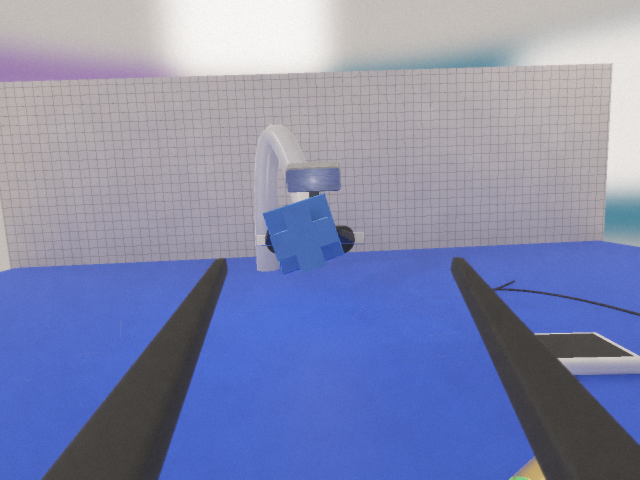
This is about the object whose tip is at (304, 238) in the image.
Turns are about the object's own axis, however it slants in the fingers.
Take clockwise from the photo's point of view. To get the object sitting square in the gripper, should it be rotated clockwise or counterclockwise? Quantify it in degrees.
clockwise, 17°
